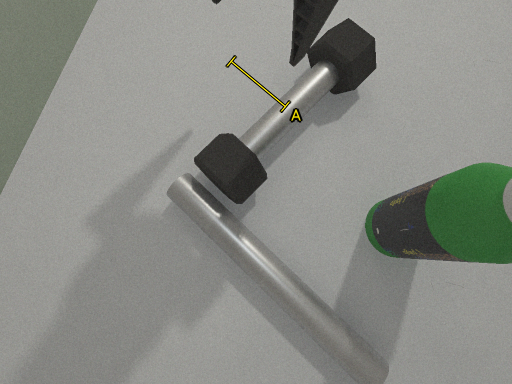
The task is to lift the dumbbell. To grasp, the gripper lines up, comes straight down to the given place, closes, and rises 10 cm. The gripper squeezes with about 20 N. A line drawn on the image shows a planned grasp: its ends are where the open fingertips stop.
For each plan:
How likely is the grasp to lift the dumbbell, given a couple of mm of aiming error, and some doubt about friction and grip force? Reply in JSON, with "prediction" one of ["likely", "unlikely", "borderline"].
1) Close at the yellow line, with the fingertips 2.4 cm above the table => {"prediction": "unlikely"}
